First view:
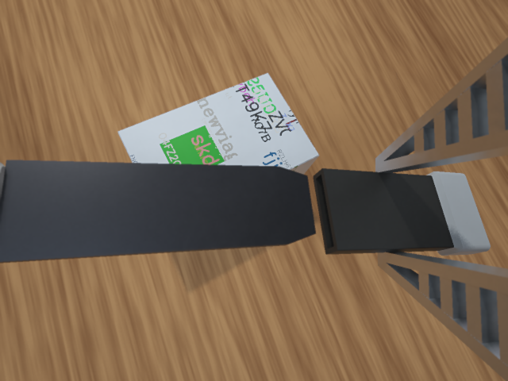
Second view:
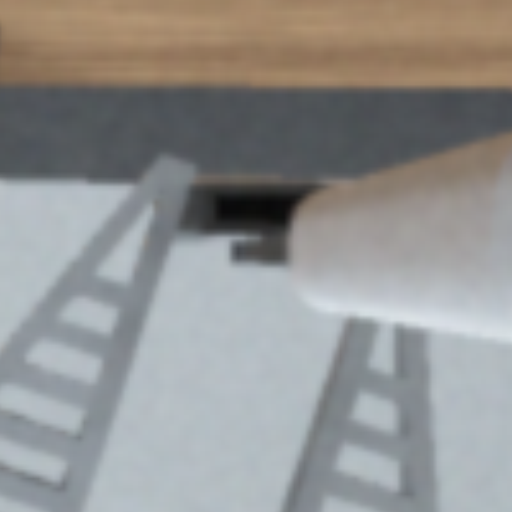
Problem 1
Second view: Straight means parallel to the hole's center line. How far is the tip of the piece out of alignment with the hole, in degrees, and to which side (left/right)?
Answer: 1.9 degrees, right
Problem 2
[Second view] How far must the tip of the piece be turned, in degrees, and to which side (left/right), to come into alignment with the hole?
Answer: 1.9 degrees, left
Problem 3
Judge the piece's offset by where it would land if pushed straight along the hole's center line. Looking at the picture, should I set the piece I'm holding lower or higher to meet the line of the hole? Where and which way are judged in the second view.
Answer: higher
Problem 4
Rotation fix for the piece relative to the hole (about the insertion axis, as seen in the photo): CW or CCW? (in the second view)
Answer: CCW
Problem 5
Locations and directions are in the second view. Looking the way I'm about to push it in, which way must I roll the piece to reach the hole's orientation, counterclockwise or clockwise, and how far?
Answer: Counterclockwise, 4.4°.
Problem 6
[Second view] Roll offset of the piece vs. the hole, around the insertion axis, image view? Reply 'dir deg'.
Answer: cw 4.4
